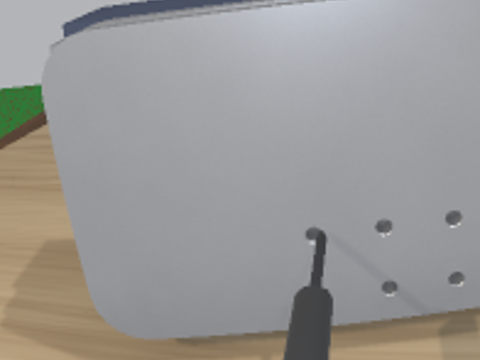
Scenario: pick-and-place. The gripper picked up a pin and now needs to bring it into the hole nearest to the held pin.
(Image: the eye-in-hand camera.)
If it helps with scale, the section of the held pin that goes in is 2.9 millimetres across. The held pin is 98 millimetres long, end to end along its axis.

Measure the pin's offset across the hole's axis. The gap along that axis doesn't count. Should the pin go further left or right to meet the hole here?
left

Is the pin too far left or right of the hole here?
right

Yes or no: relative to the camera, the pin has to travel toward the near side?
No

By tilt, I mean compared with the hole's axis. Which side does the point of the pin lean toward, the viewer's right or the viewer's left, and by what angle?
The viewer's right, 4°

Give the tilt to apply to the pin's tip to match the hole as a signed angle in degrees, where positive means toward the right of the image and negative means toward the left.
-4°
